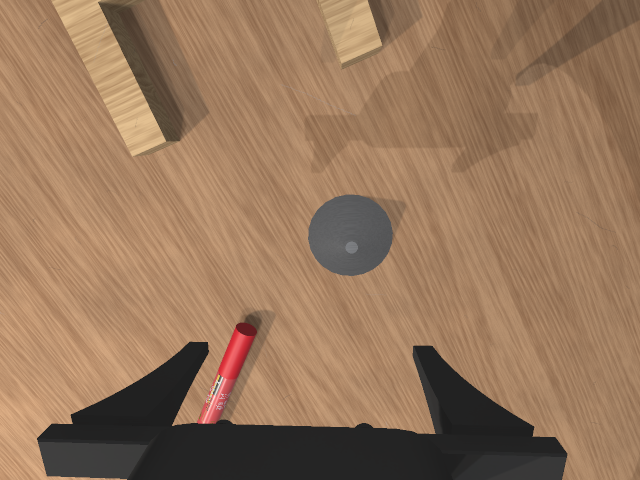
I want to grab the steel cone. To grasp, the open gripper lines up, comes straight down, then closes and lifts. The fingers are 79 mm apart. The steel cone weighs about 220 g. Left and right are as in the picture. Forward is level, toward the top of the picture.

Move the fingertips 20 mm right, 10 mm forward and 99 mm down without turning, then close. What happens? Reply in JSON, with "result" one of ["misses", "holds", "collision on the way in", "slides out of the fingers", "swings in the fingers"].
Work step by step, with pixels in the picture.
Open fingertips: [290, 248] and [414, 248]
Their height above the table: 24 mm
Way in: clear.
The fingers overlap it by 3 mm from their tips.
They meet a corner or a slope.
That's too steep for friction to hold.
Answer: {"result": "slides out of the fingers"}

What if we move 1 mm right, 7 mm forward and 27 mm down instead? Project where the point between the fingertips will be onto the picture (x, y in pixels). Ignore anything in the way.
[316, 302]

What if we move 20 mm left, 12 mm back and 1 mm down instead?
[260, 372]
